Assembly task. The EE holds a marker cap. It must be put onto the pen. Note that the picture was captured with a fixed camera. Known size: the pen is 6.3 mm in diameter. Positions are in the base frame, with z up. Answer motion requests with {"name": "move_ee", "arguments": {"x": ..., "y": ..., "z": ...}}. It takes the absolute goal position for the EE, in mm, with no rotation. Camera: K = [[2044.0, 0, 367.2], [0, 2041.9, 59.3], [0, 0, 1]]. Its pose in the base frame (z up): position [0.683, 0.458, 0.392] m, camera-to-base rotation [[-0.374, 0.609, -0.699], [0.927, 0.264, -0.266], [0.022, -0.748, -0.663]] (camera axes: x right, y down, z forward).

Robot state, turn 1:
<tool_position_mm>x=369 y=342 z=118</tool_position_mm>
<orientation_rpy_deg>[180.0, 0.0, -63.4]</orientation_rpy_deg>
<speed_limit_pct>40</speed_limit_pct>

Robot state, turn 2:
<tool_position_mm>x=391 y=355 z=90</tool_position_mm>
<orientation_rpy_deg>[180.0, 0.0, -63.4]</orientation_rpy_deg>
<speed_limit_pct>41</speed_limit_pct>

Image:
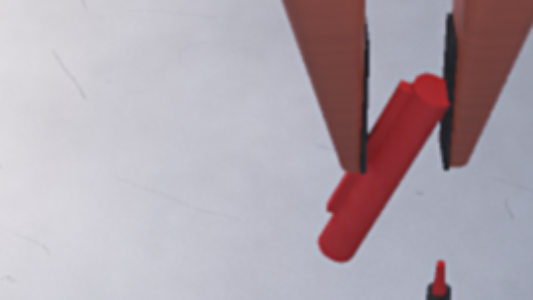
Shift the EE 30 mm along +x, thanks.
{"name": "move_ee", "arguments": {"x": 421, "y": 355, "z": 90}}

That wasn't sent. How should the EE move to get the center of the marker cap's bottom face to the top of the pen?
{"name": "move_ee", "arguments": {"x": 382, "y": 377, "z": 85}}
